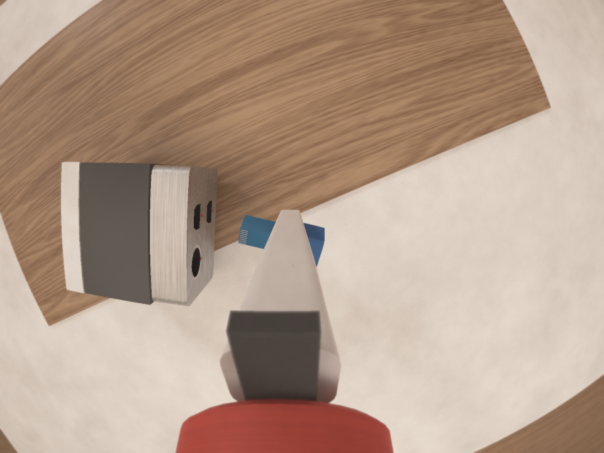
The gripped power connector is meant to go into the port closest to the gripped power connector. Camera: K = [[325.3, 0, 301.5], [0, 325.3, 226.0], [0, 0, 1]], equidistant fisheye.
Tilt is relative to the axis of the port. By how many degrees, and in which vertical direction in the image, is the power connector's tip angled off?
8° up

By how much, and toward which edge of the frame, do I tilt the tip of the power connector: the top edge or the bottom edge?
8° toward the bottom edge

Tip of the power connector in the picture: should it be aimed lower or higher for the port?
lower

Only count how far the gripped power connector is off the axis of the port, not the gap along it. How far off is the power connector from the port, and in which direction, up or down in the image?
4.9 mm down
